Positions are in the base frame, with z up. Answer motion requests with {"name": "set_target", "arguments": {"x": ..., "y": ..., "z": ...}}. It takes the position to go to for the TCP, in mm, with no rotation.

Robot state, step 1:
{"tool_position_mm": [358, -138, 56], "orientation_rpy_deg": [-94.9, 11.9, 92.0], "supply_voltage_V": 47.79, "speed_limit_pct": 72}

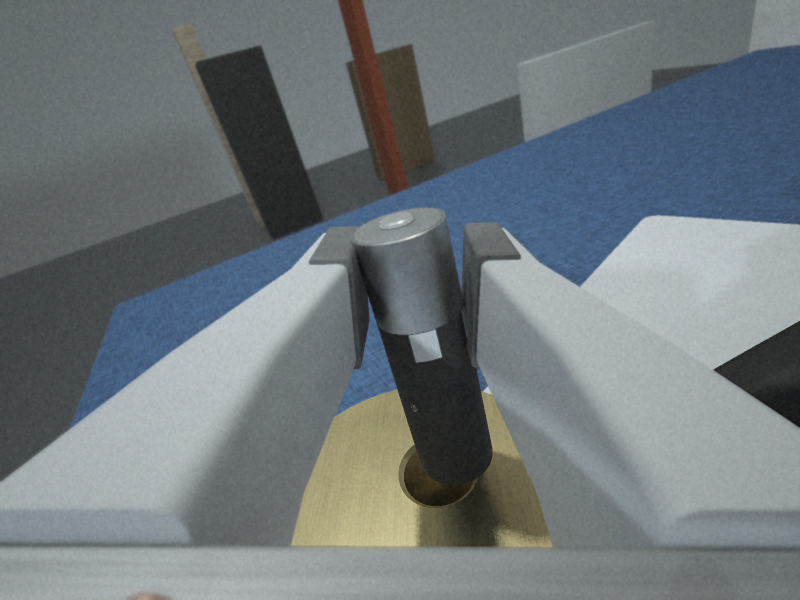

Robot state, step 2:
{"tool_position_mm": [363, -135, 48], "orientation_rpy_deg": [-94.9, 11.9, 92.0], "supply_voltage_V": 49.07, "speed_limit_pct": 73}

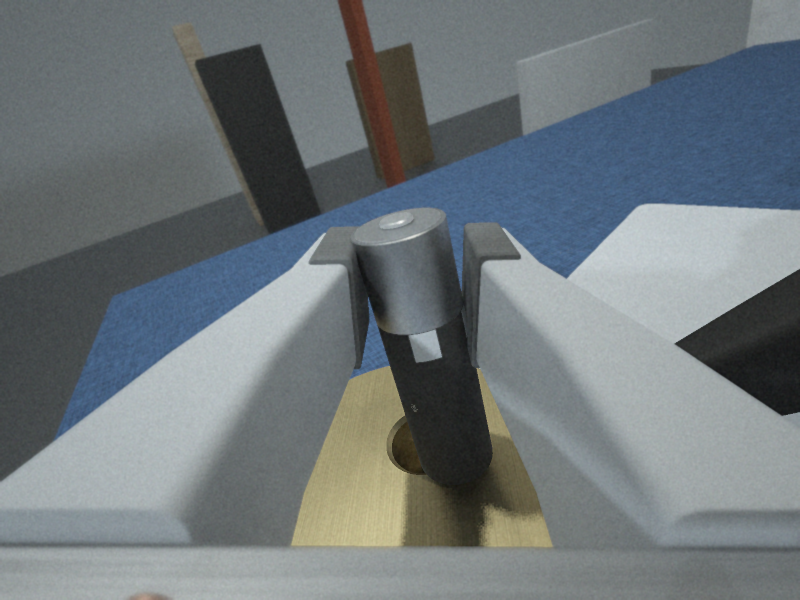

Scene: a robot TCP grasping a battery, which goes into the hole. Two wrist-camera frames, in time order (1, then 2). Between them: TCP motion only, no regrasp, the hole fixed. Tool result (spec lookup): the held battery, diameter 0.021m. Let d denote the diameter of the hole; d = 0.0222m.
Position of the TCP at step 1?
[358, -138, 56]
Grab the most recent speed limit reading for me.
73%
